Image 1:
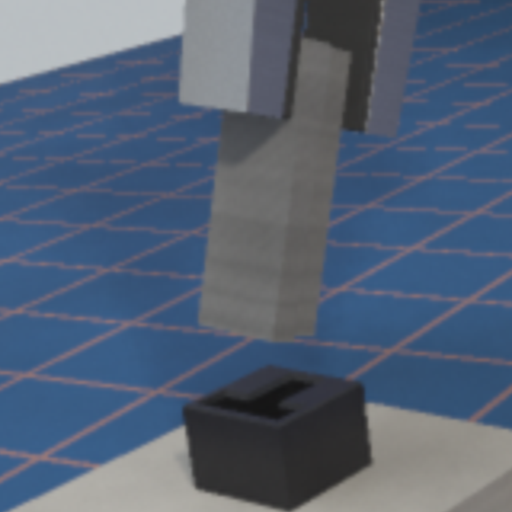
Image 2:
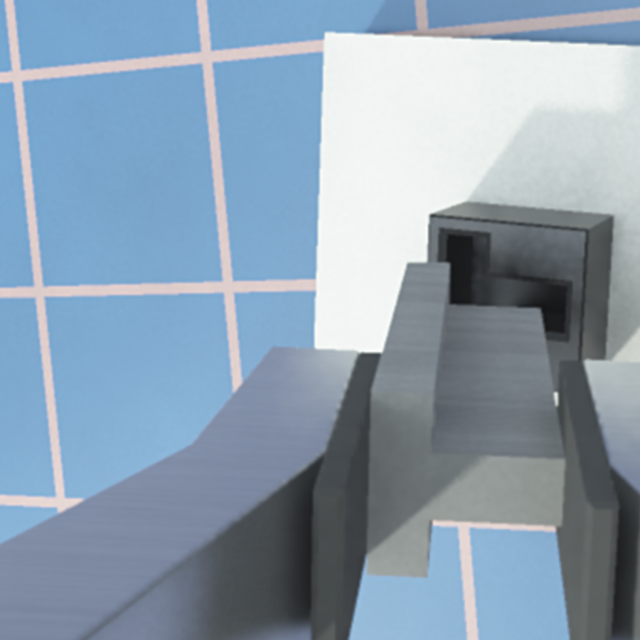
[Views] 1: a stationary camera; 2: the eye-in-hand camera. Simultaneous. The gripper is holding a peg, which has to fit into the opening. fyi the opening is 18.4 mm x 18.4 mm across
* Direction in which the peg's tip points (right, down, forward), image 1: [-0.15, 0.98, 0.16]
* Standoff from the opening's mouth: 12.1 mm
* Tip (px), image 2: (472, 329)

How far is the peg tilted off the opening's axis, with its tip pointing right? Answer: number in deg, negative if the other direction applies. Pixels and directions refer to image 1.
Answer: -15
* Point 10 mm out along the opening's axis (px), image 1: (266, 342)
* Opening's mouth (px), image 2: (502, 303)
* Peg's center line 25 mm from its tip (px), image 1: (285, 196)
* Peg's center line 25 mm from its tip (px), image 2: (469, 391)
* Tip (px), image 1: (268, 333)
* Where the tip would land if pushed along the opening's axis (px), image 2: (498, 312)

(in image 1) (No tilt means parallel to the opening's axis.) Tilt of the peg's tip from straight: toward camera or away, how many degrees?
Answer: Toward, 11°

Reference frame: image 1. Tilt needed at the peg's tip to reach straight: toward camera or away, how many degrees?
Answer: Away, 11°

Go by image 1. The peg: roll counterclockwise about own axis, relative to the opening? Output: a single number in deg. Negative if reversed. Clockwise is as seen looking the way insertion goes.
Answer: 0
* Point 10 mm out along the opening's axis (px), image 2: (480, 317)
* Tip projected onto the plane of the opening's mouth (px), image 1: (276, 394)
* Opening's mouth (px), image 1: (273, 393)

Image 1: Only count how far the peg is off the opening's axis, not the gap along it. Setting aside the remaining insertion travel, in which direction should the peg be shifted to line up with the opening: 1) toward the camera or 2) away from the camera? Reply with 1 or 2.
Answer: 2

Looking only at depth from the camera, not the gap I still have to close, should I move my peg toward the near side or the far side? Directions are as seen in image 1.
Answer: Toward the far side.

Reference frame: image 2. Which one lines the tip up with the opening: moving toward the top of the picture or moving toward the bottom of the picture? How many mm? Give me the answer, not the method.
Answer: 1.3 mm up

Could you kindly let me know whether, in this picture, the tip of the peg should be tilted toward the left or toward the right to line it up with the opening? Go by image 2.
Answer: The tip should be tilted toward the right.

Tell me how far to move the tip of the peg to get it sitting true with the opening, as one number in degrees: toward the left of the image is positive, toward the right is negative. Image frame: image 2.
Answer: -18°
